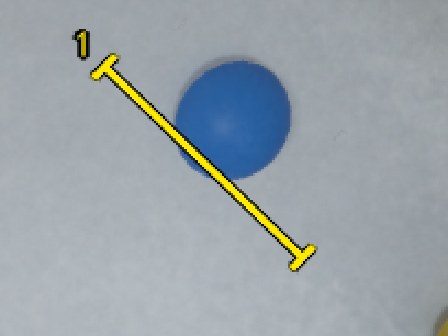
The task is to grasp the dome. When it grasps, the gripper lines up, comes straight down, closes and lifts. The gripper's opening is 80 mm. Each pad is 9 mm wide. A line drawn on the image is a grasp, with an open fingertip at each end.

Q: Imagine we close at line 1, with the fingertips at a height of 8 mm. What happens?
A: It slips out of the fingers as they lift.
